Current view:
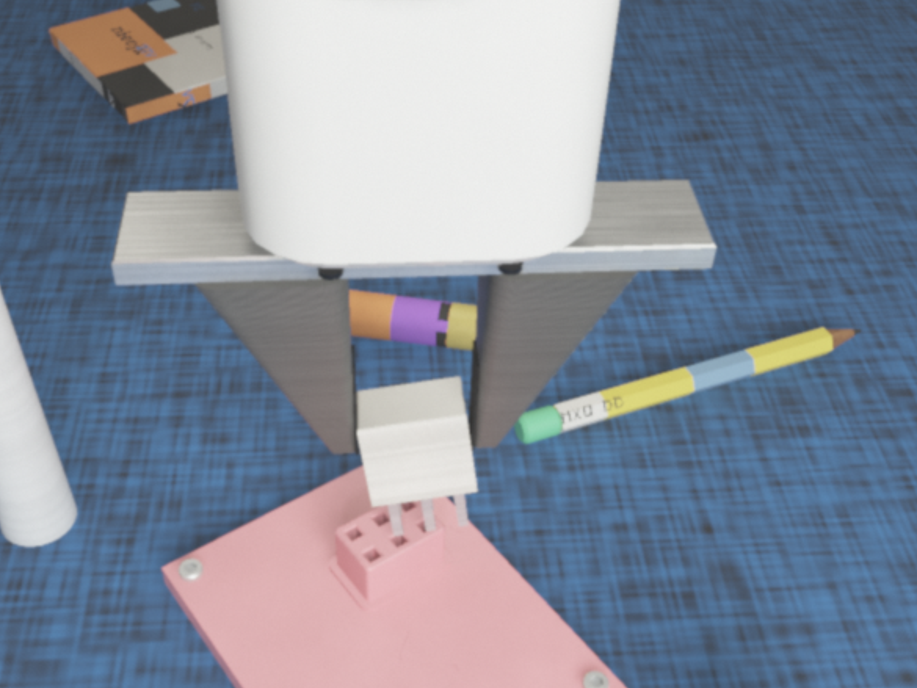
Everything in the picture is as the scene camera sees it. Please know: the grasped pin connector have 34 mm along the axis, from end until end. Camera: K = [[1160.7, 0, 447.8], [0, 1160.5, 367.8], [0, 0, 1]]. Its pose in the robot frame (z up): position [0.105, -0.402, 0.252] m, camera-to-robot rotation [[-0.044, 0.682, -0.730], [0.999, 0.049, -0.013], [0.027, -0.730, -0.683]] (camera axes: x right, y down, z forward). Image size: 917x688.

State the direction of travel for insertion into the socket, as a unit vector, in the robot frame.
[0.00, 0.00, -1.00]

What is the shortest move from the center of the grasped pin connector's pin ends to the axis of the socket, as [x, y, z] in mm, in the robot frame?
[2.0, -9.7, 0.0]

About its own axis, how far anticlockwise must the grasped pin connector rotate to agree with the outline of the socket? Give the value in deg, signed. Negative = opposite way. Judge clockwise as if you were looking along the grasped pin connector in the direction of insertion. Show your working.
Across its bottom, its midline runs from (393, 522) to (466, 512)
Matched to the socket, that would run from (399, 534) to (459, 501)
So it's rolled about 32° clockwise
Answer: 32

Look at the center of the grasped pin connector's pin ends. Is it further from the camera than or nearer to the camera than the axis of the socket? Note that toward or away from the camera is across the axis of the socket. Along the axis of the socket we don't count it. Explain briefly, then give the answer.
Bottom at (429, 517), socket at (390, 528)
Gap along the axis ≈ 2.5 mm
Pushed straight in, it lands at (429, 524)
Its miss has a component of 4.5 px further from the camera
Scale that way ≈ 3.15 px/mm
Offset = 4.5 / 3.15 = 1.4 mm
Answer: further

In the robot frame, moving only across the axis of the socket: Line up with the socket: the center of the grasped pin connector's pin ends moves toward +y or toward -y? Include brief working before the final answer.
Move to the right ≈ -9.9 mm, along [-0.06, 1.00, 0.00]
Move further from the camera ≈ -1.4 mm, along [-1.00, -0.06, 0.00]
y: -9.9 × 1.0 + -1.4 × -0.06 = -9.8 mm
Answer: -y

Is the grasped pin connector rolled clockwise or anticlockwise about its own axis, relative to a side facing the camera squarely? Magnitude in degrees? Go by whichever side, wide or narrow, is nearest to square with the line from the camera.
3° clockwise

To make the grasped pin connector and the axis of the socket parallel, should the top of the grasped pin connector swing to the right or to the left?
right

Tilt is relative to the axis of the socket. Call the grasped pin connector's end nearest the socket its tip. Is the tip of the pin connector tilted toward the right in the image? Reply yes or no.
yes

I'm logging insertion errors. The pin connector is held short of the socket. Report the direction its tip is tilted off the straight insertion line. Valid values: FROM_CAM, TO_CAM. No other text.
TO_CAM

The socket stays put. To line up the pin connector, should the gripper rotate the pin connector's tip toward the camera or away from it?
Rotate the tip 12° away from the camera.

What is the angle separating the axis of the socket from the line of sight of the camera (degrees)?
39

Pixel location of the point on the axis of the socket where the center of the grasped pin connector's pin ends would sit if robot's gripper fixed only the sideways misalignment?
(390, 521)

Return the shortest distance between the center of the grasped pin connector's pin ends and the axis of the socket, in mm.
10.0
